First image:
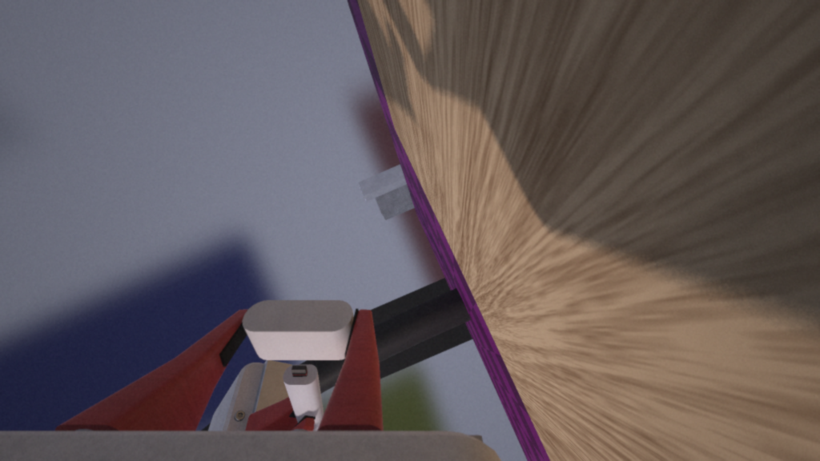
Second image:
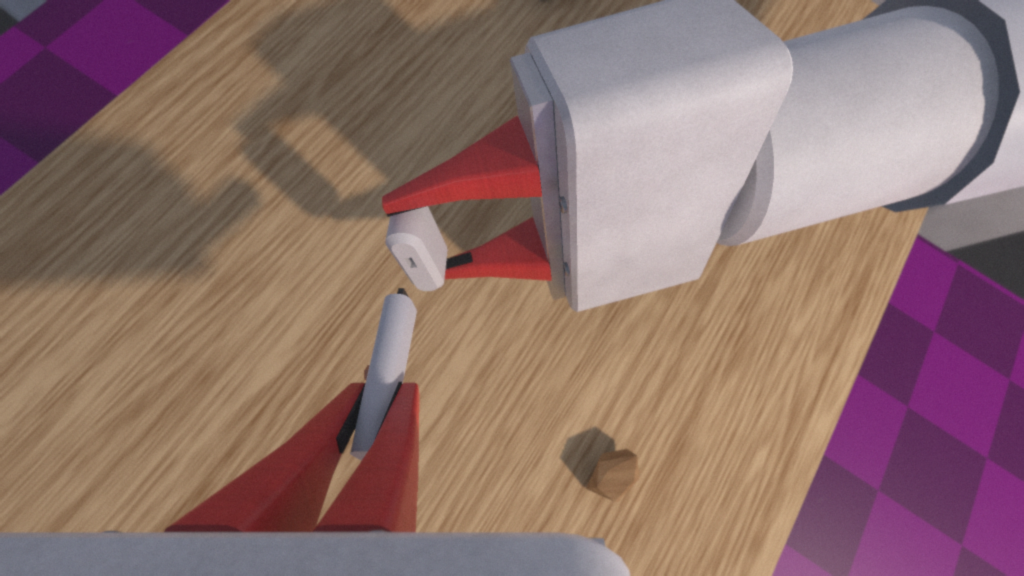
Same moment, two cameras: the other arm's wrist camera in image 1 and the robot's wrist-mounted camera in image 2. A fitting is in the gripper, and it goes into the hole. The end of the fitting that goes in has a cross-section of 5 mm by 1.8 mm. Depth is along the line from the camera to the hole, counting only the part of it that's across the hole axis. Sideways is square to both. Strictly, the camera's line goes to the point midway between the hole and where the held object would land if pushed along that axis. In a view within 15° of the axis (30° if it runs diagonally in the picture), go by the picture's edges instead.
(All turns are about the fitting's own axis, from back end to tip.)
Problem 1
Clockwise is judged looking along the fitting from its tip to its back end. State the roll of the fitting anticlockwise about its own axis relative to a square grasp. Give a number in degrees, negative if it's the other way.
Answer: -5
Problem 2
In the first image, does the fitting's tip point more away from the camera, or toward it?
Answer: Toward
